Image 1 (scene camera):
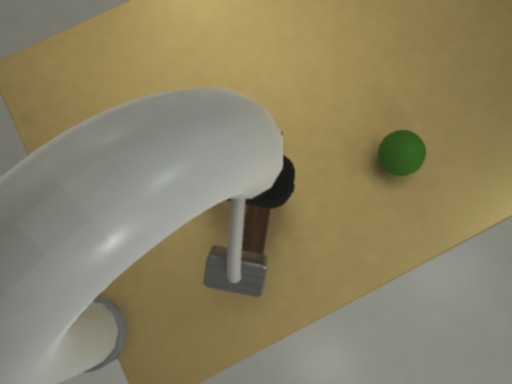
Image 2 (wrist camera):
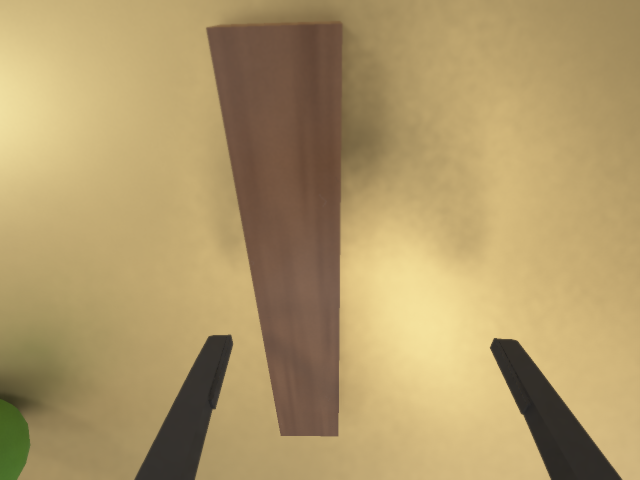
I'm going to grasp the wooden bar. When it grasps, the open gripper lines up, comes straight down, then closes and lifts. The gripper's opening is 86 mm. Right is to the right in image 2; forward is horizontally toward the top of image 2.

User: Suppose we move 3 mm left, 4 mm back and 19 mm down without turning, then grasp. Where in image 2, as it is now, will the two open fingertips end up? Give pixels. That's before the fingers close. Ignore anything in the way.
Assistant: [237, 306] and [461, 308]

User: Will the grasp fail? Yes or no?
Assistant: No

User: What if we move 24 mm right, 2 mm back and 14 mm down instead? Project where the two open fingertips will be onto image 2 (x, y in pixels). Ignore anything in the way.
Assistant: [307, 312] and [540, 315]

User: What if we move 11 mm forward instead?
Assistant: [227, 316] and [500, 320]
